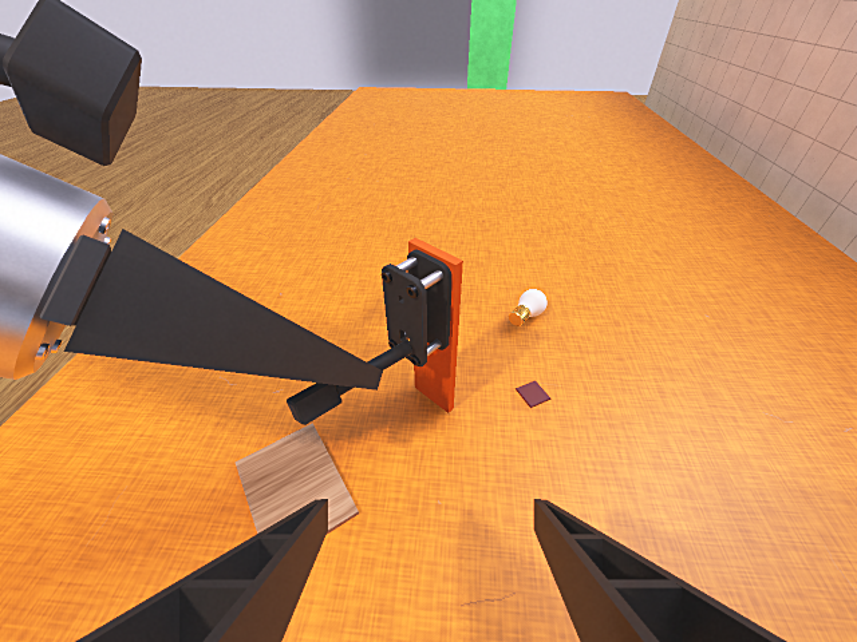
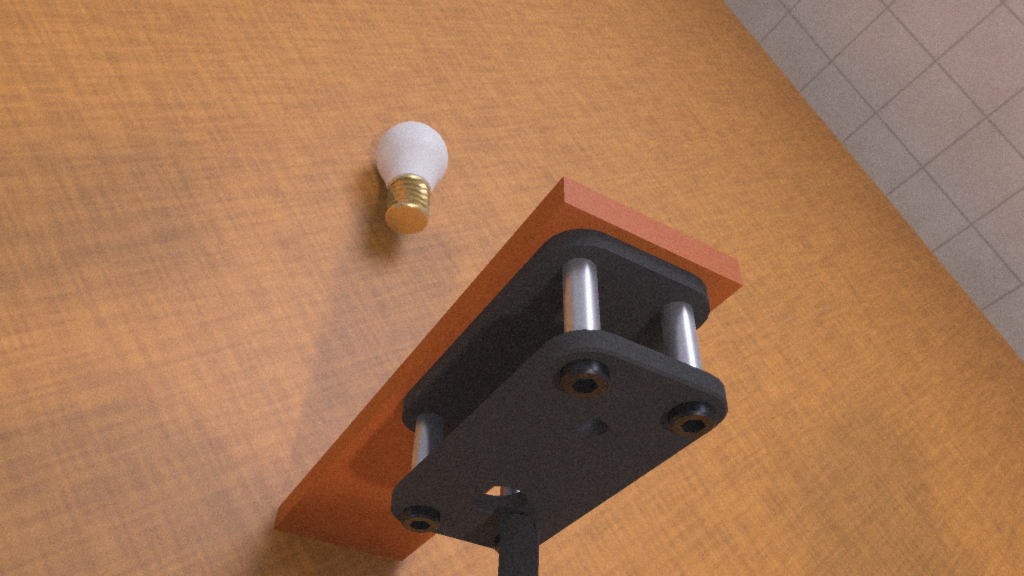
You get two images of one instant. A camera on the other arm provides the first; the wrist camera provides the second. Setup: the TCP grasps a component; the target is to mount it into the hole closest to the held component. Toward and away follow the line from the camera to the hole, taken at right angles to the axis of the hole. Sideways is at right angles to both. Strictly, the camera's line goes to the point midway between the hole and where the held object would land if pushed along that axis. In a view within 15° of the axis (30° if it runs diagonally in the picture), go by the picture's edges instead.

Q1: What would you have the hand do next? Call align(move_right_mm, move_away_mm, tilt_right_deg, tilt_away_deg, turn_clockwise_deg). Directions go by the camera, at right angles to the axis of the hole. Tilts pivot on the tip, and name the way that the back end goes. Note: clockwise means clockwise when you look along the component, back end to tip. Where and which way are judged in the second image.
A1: align(-2.9, -5.4, 1, 5, 31)
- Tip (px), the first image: x=408, y=347
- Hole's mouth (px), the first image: x=403, y=337
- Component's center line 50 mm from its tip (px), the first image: x=328, y=393
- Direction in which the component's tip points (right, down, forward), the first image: [0.73, -0.41, 0.55]
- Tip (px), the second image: x=515, y=524
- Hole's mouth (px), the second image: x=498, y=500
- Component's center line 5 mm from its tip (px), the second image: x=514, y=552
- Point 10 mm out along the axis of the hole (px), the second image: x=496, y=560
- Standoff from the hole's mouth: 1.5 mm
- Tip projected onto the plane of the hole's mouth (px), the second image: x=515, y=516
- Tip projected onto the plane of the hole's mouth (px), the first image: x=410, y=345
